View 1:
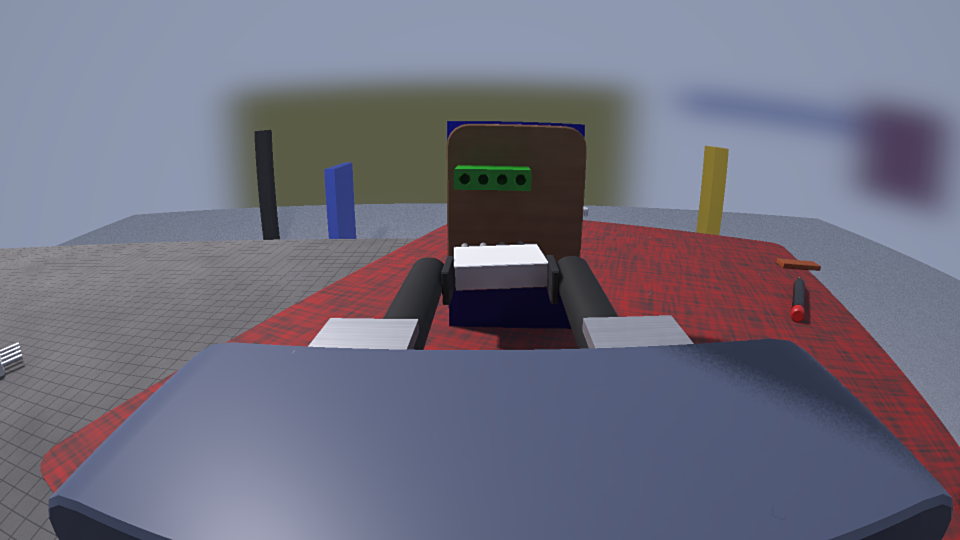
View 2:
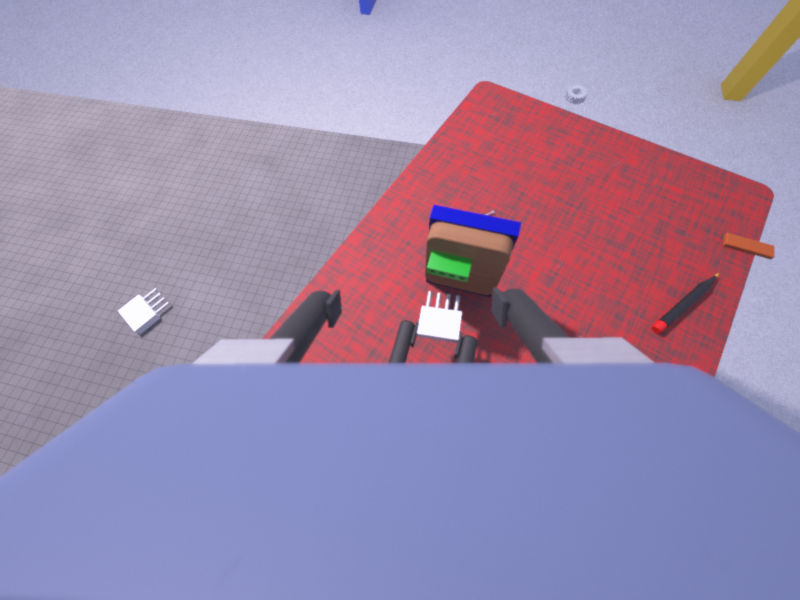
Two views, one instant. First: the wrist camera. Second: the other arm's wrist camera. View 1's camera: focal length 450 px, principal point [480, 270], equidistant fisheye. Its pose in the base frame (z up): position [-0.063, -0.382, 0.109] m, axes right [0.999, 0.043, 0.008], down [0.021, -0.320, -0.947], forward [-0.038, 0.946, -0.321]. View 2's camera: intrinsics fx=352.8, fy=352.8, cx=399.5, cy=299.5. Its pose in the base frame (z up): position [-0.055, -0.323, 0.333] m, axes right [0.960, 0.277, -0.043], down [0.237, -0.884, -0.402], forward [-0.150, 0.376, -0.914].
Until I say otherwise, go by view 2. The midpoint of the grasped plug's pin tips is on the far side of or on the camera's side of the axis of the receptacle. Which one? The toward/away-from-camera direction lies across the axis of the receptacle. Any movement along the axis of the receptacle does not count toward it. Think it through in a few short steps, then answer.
Leading end at [444, 294], receptacle at [447, 275]
Gap along the axis ≈ 3.7 mm
Pushed straight in, it lands at [445, 290]
Its miss has a component of 15.5 px away from the camera
Scale that way ≈ 0.55 px/mm
Offset = 15.5 / 0.55 = 28.2 mm
Answer: far side

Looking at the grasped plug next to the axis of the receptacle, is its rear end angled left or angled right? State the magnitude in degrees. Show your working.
Leading end at [444, 294]
30 mm back along its center line: [439, 326]
If it were straight, that would be at [435, 326]
The difference has a component of 3.5 px right
At about 1.22 px/mm, that's 3.5 / 1.22 = 2.9 mm
Its rear end leans asin(2.9 / 30) = 6° that way, so its leading end points left
Answer: right, 6 degrees

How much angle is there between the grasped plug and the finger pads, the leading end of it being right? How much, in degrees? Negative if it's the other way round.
-5

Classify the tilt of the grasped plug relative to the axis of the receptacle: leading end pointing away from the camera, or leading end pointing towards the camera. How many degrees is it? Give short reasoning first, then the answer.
If it were straight, the grasped plug would be seen about 65° from end-on
It's seen about 65° from end-on
Its rear end leans 65 - 65 = 0°
Answer: 0 degrees
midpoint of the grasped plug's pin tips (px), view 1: [492, 245]
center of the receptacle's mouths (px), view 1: [492, 179]
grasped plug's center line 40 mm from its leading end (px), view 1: [501, 276]
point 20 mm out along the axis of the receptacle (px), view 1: [491, 186]
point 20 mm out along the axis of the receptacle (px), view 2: [441, 297]
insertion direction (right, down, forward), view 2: [0.28, -0.88, 0.38]
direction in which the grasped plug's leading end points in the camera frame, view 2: [0.18, -0.90, 0.39]
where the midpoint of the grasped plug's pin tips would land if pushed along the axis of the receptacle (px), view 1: [492, 243]
